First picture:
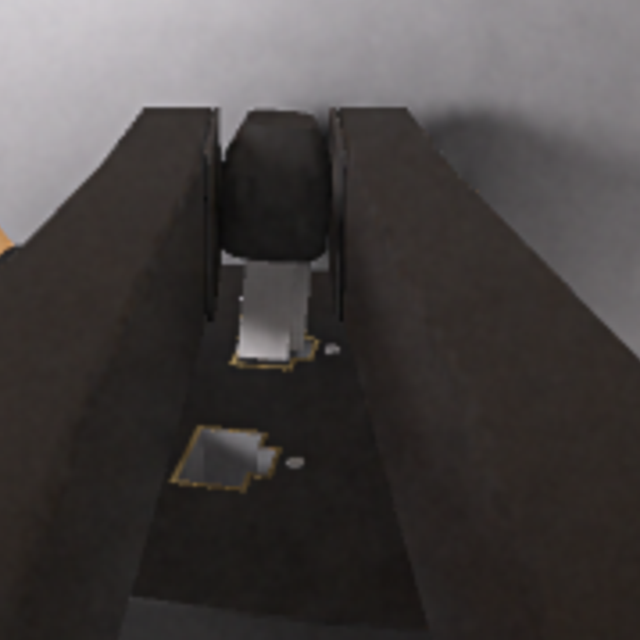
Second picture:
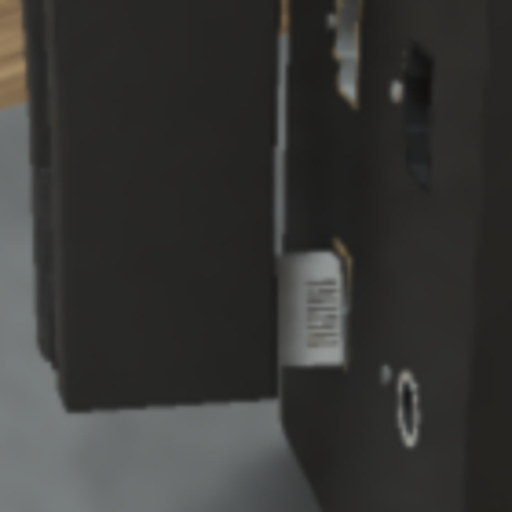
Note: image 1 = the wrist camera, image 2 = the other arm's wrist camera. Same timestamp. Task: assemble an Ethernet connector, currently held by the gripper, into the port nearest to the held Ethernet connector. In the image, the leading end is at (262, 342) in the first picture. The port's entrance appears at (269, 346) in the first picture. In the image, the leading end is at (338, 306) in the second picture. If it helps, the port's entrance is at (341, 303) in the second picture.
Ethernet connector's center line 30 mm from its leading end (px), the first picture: (280, 138)
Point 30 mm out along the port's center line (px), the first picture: (269, 143)
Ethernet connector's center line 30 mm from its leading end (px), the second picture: (72, 321)
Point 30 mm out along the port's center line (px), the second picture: (78, 317)
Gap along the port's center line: 0.6 mm
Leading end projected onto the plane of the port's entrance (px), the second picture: (343, 306)
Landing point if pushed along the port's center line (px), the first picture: (262, 345)

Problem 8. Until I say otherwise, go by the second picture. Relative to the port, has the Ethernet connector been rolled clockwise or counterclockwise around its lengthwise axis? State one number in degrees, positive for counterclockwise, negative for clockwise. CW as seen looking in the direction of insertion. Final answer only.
10.1

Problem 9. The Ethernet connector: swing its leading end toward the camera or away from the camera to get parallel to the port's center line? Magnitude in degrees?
Away, 4.6 degrees

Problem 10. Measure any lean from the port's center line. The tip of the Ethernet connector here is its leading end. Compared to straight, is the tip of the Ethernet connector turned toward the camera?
Yes

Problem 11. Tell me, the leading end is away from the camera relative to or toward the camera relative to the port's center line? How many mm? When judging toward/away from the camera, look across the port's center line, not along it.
Toward, 0.9 mm
